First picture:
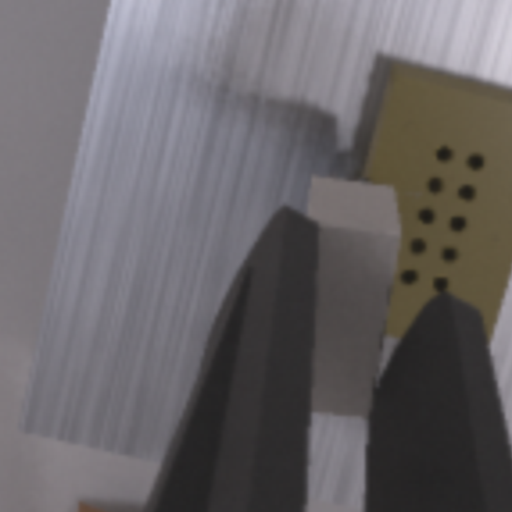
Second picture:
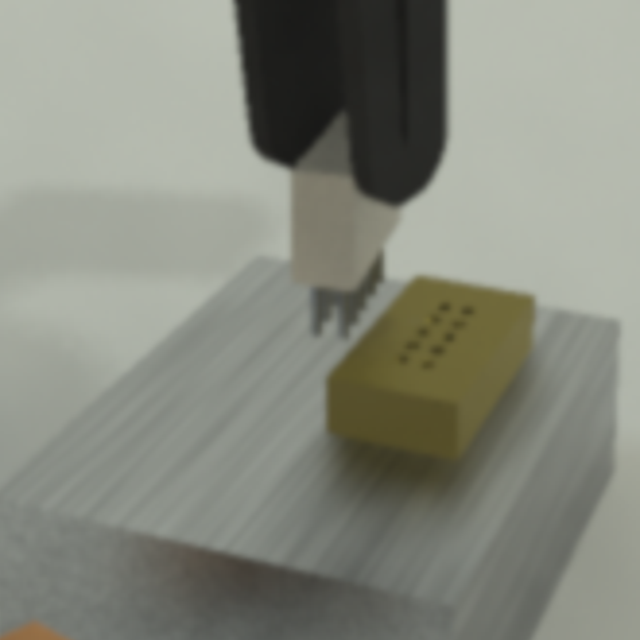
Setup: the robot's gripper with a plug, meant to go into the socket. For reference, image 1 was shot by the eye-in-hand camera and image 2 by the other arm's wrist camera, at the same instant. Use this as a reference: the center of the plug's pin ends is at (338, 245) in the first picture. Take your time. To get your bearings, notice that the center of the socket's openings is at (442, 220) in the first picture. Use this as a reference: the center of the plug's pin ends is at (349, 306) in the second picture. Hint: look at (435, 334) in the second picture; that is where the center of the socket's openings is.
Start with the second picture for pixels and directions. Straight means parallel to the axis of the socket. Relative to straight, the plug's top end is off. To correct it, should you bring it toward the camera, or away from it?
away
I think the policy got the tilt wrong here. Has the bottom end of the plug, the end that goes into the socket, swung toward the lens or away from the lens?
away
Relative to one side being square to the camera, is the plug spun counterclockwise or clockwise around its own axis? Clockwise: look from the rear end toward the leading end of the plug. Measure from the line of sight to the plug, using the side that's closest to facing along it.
Clockwise
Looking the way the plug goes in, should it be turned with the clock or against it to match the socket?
With it
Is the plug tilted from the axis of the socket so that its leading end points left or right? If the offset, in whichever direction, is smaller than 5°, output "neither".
neither
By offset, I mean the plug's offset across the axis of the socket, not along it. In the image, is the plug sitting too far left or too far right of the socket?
Left
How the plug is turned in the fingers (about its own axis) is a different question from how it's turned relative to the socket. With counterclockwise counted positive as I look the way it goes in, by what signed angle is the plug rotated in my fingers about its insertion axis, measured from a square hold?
22°
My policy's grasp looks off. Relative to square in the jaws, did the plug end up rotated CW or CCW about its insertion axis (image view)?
CCW
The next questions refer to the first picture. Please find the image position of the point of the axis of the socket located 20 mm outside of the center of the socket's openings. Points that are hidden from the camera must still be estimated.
(456, 274)
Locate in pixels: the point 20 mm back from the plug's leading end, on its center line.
(341, 311)
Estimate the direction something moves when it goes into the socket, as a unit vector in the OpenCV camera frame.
[-0.02, -0.27, 0.96]
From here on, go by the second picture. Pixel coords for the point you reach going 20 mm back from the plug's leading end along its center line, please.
(348, 164)
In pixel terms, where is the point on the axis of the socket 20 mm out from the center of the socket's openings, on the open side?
(436, 192)
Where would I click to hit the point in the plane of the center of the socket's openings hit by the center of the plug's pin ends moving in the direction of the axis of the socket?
(349, 336)
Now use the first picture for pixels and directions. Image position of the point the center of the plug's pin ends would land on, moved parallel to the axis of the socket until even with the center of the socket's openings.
(338, 234)
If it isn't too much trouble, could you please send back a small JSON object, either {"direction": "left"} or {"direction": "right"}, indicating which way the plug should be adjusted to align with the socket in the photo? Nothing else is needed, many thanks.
{"direction": "right"}
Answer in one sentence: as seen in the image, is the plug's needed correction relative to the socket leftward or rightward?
Its needed correction is rightward.
